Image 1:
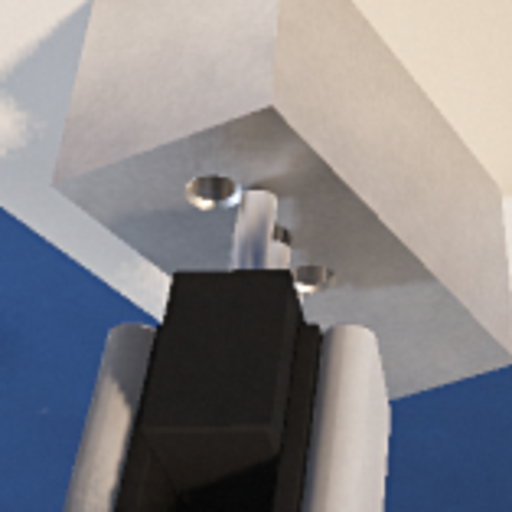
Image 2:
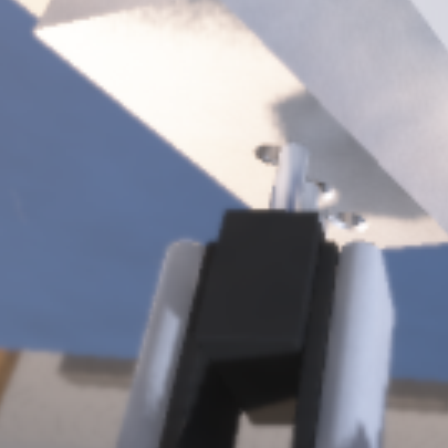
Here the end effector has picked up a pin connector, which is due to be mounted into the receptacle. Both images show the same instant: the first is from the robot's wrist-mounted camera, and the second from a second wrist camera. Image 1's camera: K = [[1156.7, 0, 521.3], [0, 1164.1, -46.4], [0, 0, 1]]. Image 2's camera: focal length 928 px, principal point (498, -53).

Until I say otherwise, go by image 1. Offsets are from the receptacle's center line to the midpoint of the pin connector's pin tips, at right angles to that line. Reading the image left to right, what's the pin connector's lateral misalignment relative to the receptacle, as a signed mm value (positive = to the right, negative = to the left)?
+0.8 mm
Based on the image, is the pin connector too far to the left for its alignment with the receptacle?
No
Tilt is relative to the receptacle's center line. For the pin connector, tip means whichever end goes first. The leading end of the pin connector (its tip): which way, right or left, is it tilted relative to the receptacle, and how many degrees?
Right, 4.1°
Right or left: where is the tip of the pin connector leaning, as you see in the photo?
right
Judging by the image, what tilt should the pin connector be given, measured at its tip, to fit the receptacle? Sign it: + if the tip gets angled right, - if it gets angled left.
-4.1°
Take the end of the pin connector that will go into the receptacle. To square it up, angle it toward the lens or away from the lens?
Away from the lens
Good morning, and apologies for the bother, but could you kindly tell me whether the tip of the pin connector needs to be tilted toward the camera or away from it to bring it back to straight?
Away
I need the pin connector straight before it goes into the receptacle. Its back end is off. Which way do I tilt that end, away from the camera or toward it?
Toward the camera.
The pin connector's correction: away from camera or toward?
Toward the camera.
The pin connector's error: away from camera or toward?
Away from the camera.
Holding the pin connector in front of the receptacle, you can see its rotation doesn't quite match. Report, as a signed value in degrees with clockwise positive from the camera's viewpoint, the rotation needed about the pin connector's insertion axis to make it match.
-22.9 degrees
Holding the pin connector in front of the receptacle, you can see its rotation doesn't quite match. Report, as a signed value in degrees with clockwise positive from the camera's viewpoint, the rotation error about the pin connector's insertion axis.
+22.9 degrees
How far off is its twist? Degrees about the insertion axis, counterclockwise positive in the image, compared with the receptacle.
-22.9
